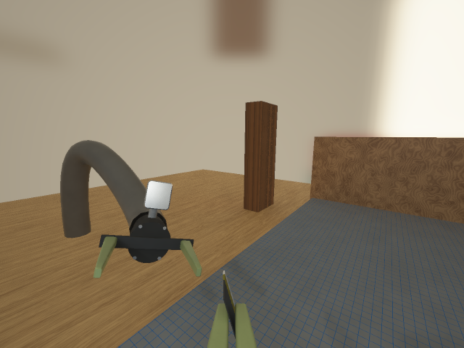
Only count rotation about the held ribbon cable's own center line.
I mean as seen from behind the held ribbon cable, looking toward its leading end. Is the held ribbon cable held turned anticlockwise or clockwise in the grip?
anticlockwise
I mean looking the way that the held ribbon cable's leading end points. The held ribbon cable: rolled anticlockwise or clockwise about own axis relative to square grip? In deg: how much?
anticlockwise, 17°
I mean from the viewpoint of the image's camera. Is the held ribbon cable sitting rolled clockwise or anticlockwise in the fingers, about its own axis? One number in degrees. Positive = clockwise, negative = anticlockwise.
-17
